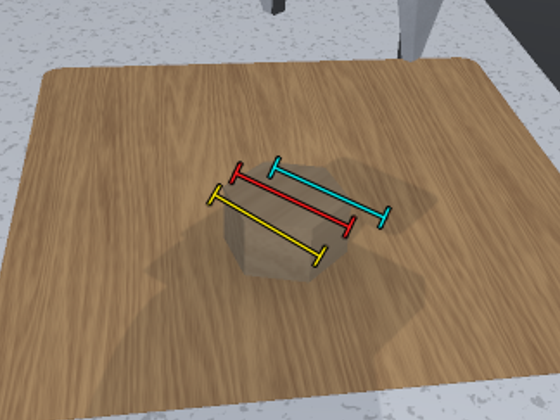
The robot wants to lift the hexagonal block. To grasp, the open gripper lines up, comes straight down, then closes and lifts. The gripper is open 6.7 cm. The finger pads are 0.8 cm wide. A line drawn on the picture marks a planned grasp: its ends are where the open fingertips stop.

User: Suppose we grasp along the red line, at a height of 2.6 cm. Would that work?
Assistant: Yes.
